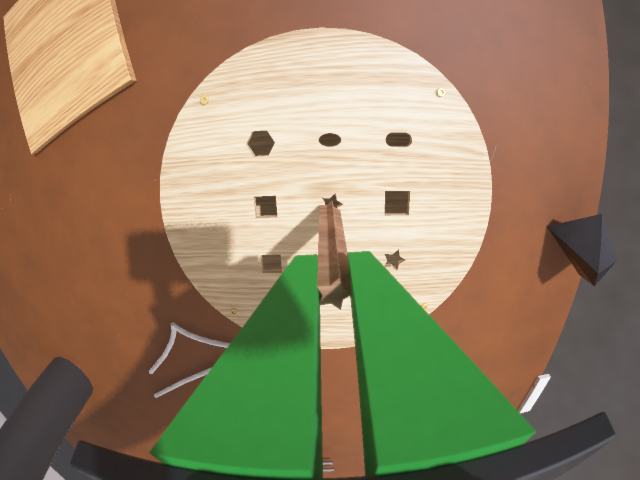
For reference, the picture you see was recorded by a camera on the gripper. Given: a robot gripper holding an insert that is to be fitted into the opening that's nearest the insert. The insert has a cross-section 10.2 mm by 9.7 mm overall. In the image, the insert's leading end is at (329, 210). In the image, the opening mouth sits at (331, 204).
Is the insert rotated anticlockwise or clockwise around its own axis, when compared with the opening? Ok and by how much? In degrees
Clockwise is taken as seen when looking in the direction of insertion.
anticlockwise, 2°
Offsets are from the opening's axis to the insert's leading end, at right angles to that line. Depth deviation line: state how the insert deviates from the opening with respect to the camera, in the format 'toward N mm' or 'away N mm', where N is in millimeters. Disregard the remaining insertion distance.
away 2.4 mm
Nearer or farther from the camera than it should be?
farther
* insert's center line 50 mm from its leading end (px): (331, 254)
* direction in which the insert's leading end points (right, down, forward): [0.01, -0.38, 0.92]
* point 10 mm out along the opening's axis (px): (332, 210)
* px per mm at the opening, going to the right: 2.1
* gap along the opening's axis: 1.3 mm
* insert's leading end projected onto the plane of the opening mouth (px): (329, 209)
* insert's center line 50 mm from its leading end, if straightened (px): (331, 254)
